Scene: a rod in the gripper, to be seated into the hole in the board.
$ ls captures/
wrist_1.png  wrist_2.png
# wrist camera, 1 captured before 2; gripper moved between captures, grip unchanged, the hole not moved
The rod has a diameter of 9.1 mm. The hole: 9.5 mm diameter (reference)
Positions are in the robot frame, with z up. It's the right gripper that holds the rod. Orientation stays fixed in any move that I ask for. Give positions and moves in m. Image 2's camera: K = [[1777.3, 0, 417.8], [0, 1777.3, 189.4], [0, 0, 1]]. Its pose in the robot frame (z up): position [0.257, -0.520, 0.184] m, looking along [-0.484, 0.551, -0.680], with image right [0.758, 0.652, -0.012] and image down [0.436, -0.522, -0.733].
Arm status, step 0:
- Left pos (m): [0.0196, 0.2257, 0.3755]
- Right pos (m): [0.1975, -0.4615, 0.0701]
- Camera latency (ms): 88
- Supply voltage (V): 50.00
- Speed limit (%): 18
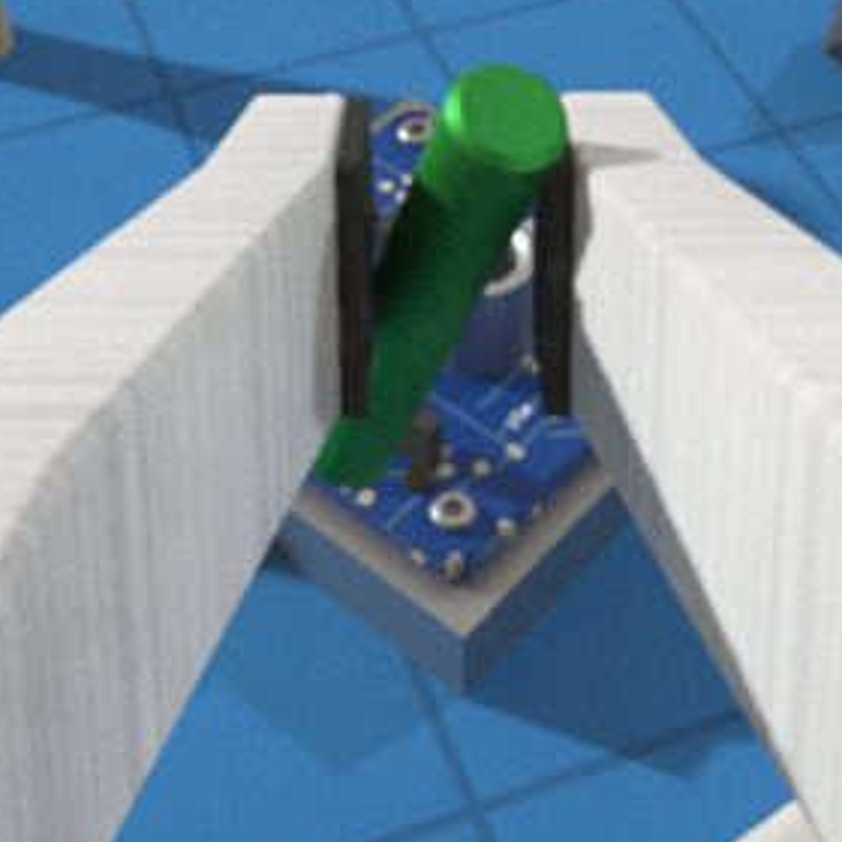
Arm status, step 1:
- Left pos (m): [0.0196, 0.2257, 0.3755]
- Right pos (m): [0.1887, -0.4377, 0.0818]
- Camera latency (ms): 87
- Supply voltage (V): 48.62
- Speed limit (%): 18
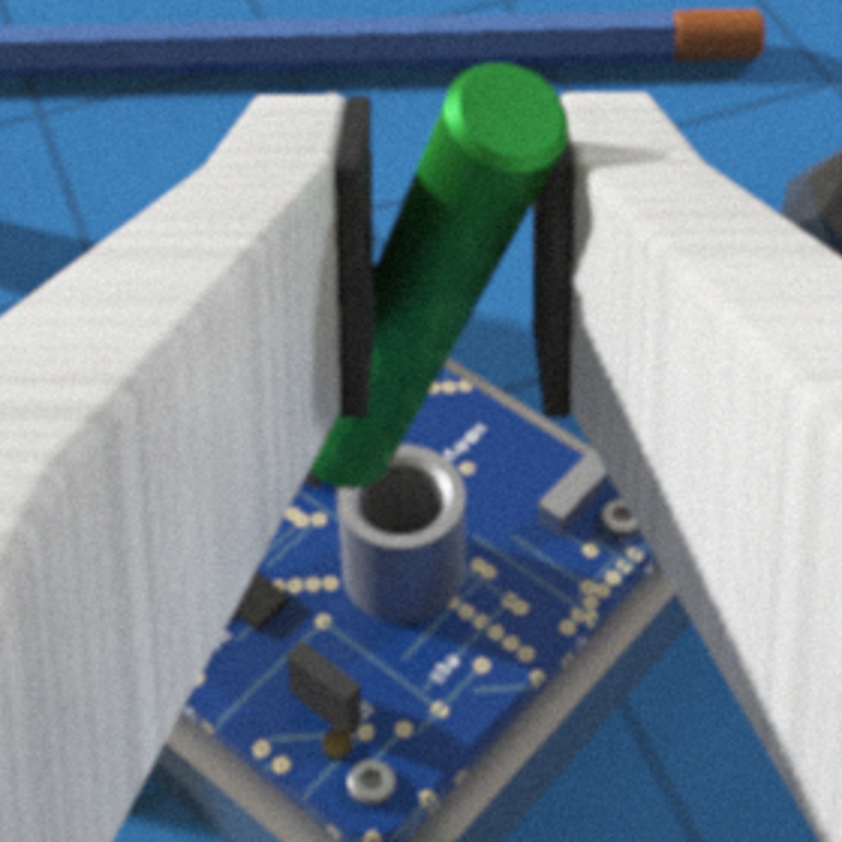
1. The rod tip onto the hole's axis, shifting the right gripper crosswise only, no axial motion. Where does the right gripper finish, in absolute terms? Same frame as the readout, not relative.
[0.1898, -0.4310, 0.0818]

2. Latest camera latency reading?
87 ms
